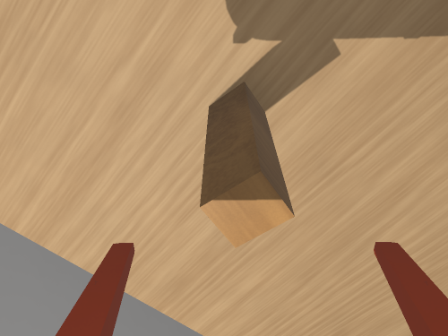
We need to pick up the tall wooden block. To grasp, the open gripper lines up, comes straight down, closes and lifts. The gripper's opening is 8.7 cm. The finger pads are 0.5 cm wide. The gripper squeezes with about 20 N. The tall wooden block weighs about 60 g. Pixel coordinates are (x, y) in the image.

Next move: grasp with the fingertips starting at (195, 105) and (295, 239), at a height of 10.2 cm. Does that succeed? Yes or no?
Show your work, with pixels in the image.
Way in: clear.
The fingers overlap it by 2.5 cm from their tips.
Width at the pads: 2.5 cm
Once gripped, the pads press on it head-on.
Weight: about 60 g
Center of mass: (240, 147), 0.3 cm horizontally from the middle of where it's gripped
The pads can hold that.
Answer: Yes
